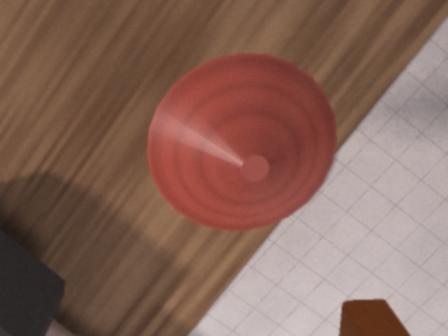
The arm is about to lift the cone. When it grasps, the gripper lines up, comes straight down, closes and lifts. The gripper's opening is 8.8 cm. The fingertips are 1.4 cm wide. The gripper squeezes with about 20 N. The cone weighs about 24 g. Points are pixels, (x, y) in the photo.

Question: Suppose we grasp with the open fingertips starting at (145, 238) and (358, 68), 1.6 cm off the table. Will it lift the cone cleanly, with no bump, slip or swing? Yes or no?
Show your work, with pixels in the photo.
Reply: Way in: clear.
The fingers overlap it by 0.4 cm from their tips.
They meet a corner or a slope.
That's too steep for friction to hold.
Answer: No
